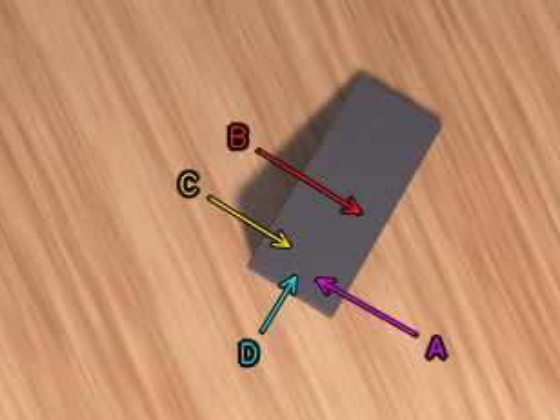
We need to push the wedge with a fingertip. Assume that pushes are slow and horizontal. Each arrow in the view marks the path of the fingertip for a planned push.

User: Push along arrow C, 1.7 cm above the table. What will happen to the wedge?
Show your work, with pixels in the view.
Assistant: The push goes from (209, 197) to (288, 246).
In the view, it goes mostly right.
The center of mass is at (332, 217).
The push's line passes below the center of mass.
Pushing right, below the center of mass, turns it counterclockwise.
Answer: It slides, and turns counterclockwise by about 15° (seen from above).
